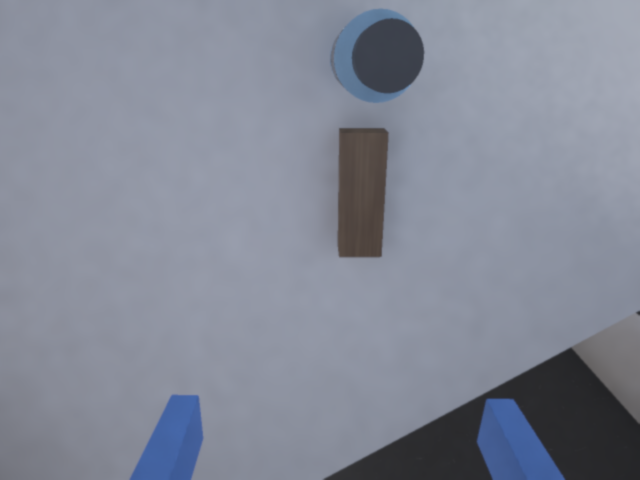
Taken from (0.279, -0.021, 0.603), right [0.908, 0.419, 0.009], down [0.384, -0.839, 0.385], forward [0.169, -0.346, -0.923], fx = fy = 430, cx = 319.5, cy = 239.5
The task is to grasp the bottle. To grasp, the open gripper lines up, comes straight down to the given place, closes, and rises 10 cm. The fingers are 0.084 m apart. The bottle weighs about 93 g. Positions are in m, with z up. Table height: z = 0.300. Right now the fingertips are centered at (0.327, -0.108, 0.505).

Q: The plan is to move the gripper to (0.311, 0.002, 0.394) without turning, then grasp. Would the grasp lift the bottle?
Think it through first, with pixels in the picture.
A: Open fingertips: (308, 40) and (497, 46)
Their height above the table: 0.094 m
Way in: clear.
The fingers overlap it by 0.020 m from their tips.
Width at the pads: 0.030 m
Once gripped, the pads press on it head-on.
Weight: about 93 g
Center of mass: (370, 57), 0.006 m horizontally from the middle of where it's gripped
The pads can hold that.
Answer: Yes.

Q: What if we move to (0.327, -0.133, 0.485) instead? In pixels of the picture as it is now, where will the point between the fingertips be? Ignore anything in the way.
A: (308, 427)

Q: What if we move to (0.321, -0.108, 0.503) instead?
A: (322, 409)

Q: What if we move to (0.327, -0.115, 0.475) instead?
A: (327, 370)
